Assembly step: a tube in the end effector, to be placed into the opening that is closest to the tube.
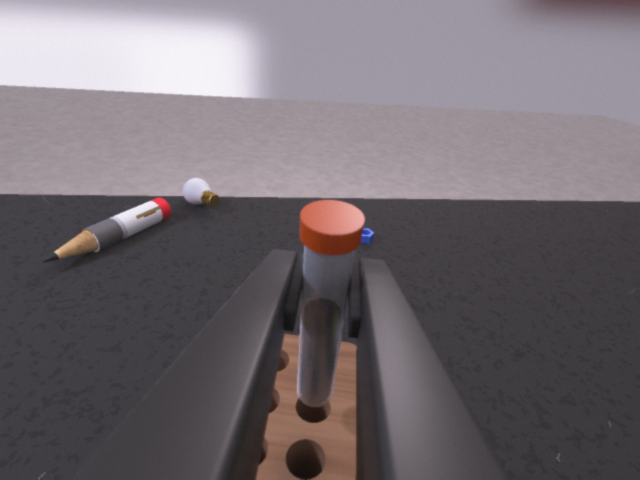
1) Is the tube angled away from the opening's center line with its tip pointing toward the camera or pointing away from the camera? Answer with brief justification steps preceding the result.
If it were straight, the tube would be seen about 38° from end-on
It's seen about 32° from end-on
Its upper end leans 38 - 32 = 6° toward the camera, so its tip points away from the camera
Answer: away
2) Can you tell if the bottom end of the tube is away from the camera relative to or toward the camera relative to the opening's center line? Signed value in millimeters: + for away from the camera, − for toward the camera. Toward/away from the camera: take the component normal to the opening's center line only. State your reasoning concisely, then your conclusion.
Tip at [315, 391], opening at [313, 406]
Gap along the axis ≈ 12.4 mm
Pushed straight in, it lands at [312, 415]
Its miss has a component of 8.3 px toward the camera
Scale that way ≈ 2.55 px/mm
Offset = 8.3 / 2.55 = 3.3 mm
Answer: -3.3
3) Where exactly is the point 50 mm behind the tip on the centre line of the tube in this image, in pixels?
[326, 278]
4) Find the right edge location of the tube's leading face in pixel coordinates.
[331, 393]
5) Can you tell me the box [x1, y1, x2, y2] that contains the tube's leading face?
[298, 377, 331, 407]
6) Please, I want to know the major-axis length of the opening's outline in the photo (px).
35 px
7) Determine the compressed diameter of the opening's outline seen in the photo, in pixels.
31 px
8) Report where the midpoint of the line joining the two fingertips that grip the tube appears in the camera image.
[327, 262]
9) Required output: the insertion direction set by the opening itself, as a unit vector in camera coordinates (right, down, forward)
[-0.07, 0.86, 0.50]
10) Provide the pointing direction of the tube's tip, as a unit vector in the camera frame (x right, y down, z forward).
[-0.06, 0.81, 0.58]
